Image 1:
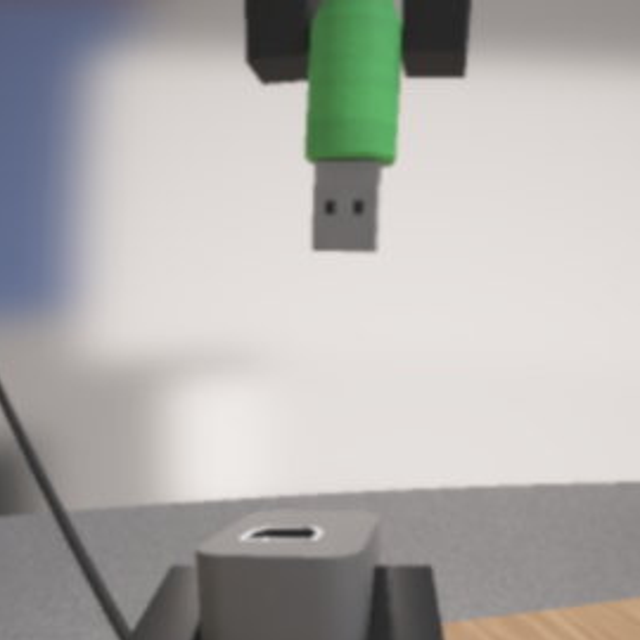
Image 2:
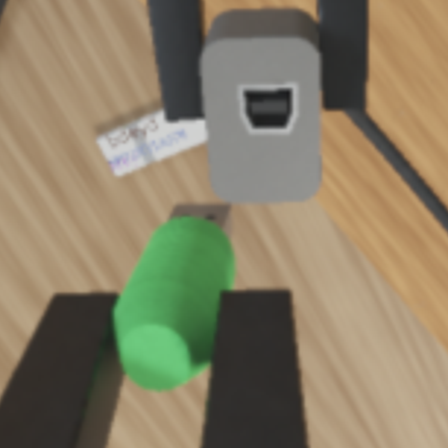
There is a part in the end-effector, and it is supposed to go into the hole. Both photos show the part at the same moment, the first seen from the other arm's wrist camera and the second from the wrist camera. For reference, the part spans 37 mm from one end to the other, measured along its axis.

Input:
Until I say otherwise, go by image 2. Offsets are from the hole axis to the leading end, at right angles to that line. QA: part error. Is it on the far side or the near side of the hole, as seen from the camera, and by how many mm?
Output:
Far side, 2 mm
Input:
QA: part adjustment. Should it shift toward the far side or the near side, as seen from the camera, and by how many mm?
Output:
Near side, 2 mm
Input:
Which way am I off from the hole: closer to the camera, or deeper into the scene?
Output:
Deeper into the scene.
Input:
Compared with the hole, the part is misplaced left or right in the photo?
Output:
Left
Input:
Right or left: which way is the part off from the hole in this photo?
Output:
It's off to the left.
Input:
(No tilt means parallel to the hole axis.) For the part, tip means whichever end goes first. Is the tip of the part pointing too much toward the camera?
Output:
No
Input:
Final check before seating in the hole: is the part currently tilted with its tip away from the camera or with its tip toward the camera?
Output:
It is tilted with its tip 11° away from the camera.
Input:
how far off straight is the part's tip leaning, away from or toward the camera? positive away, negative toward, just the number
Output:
+11°
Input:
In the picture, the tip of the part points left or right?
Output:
right
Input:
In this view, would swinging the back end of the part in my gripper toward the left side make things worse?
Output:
Yes
